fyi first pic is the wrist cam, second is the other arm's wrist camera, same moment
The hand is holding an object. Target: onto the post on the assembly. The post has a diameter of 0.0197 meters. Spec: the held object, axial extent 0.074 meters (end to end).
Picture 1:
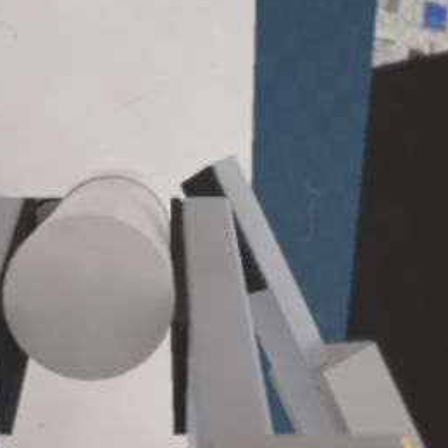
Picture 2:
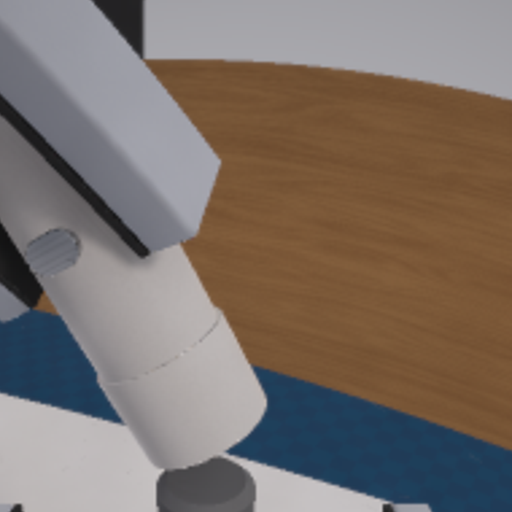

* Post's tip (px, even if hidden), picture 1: [109, 240]
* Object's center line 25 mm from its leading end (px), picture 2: [142, 317]
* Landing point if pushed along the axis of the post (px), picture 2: [206, 462]
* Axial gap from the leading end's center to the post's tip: 8.5 mm
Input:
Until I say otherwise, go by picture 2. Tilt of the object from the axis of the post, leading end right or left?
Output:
Right
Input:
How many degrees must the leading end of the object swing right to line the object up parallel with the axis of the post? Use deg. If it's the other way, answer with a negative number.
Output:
-28
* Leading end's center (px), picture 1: [116, 222]
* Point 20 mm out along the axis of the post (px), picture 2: [207, 389]
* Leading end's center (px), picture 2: [206, 427]
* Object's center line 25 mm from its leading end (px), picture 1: [109, 240]
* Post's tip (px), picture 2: [206, 478]
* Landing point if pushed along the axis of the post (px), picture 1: [101, 221]
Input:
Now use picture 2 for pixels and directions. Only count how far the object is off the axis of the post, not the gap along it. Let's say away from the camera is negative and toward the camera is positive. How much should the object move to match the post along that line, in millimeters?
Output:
+5.2 mm
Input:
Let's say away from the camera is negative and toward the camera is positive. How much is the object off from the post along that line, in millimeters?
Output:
-5.2 mm
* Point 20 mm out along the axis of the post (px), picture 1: [146, 245]
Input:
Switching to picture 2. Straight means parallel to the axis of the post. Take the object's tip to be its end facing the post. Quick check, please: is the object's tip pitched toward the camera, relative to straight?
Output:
Yes
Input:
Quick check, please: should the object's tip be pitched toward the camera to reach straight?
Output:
No
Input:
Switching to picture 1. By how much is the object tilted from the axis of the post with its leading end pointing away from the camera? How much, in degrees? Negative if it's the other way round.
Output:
27
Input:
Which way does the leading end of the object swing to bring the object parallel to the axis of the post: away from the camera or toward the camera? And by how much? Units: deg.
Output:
27 degrees toward
